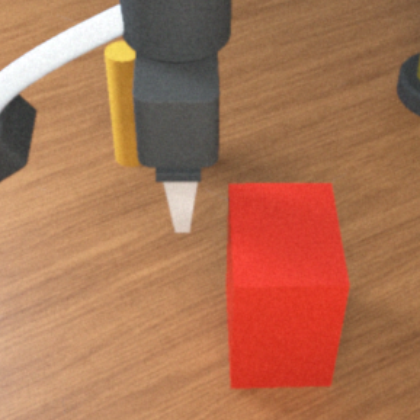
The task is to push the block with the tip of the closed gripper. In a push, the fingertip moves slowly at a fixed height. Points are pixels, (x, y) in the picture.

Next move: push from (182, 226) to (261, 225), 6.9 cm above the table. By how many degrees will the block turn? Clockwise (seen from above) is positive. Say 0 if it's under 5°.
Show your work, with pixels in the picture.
In the picture, it goes mostly right.
The center of mass is at (280, 286). Projected to the push's height, it's at (282, 265).
The push's line passes above the center of mass.
Pushing right, above the center of mass, turns it clockwise.
Answer: 22
